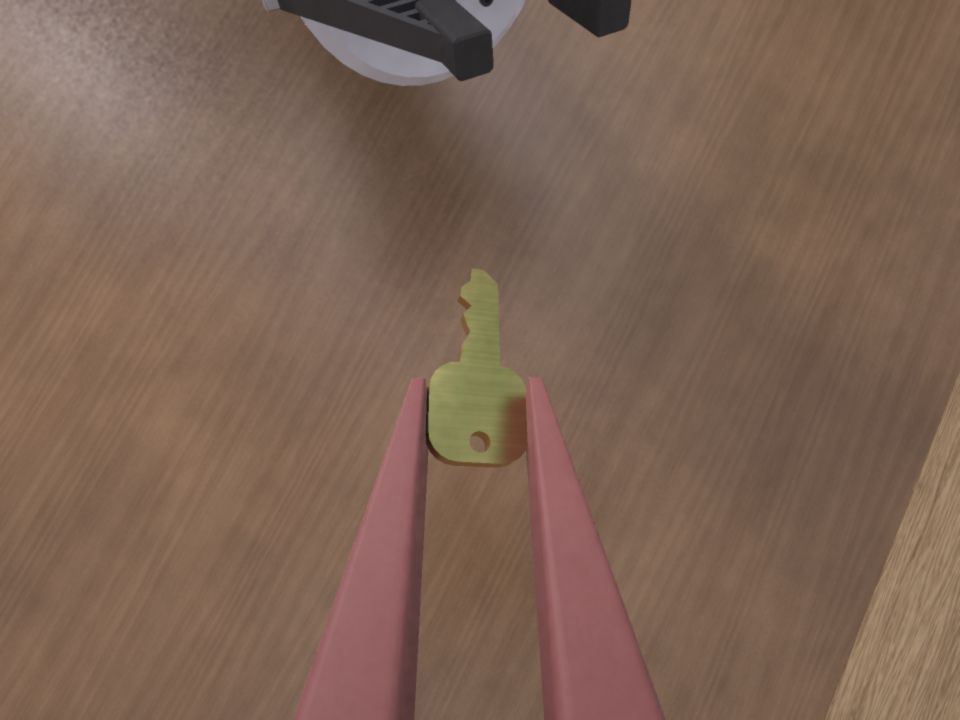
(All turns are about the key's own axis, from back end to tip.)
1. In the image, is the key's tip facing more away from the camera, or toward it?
Away
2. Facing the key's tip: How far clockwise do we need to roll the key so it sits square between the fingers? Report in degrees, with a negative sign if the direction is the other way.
15
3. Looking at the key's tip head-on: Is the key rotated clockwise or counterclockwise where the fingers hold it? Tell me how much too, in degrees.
Counterclockwise, 15°
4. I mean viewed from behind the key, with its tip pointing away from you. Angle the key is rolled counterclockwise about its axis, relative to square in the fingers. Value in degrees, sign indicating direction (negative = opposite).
-15
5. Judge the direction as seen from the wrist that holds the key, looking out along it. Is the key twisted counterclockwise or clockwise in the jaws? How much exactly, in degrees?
Clockwise, 15°
